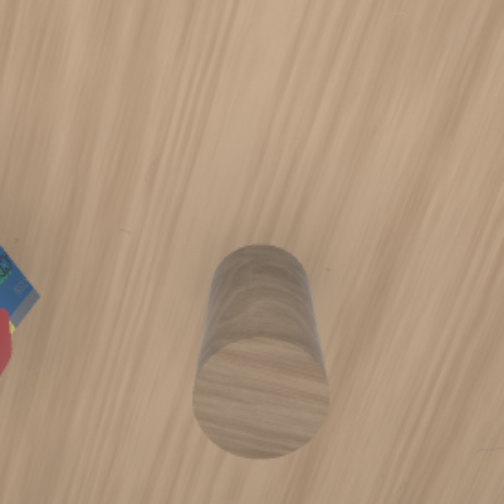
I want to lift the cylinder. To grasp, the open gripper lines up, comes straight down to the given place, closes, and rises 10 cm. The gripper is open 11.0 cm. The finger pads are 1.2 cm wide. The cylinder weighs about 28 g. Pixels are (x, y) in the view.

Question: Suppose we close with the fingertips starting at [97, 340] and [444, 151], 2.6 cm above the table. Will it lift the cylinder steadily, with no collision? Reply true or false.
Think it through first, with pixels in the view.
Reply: Way in: clear.
The fingers overlap it by 3.1 cm from their tips.
They only catch its edge, so the first finger pushes it aside.
Answer: false
